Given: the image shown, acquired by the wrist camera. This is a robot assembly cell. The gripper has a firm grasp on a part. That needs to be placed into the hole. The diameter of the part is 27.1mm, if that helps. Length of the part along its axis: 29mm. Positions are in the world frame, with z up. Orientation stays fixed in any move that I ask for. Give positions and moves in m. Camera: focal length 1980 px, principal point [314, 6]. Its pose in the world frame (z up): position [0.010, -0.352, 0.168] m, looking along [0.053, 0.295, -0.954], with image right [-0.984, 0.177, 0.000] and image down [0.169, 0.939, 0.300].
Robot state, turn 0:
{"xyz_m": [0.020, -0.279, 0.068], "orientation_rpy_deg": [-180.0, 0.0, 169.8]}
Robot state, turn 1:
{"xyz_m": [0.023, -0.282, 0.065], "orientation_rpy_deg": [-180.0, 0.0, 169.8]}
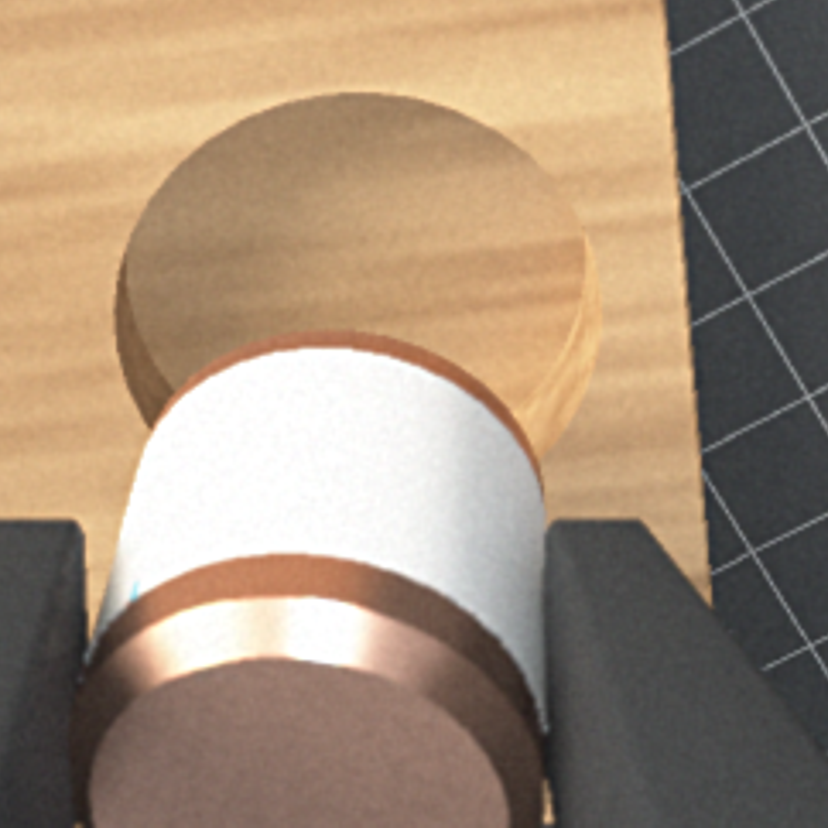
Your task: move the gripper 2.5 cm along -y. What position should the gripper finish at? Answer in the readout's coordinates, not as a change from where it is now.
[0.023, -0.307, 0.065]
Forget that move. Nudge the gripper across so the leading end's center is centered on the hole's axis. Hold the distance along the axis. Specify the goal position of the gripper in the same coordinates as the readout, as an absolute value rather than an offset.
[0.021, -0.289, 0.065]
